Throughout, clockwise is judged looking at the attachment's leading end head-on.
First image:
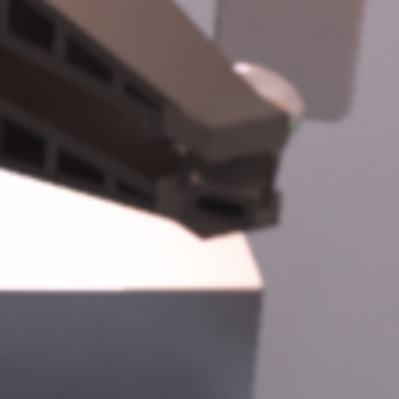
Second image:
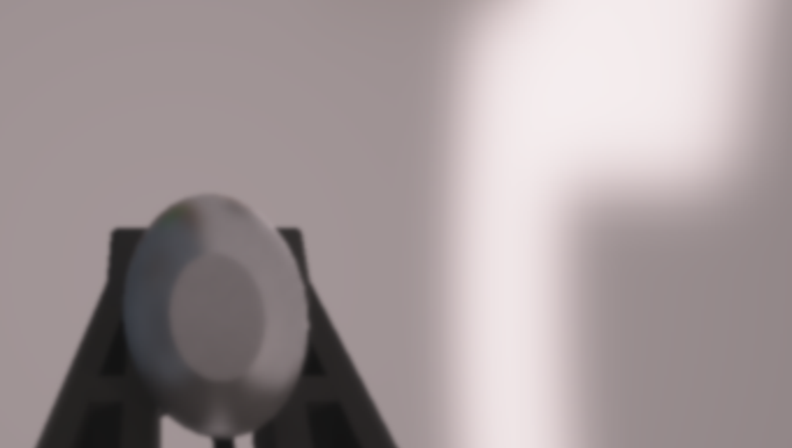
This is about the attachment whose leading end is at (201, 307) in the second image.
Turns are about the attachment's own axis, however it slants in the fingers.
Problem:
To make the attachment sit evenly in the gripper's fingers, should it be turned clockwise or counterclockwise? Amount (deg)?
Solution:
counterclockwise, 6.9 deg
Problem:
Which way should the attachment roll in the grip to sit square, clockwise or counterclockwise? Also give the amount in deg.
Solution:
counterclockwise, 6.9 deg
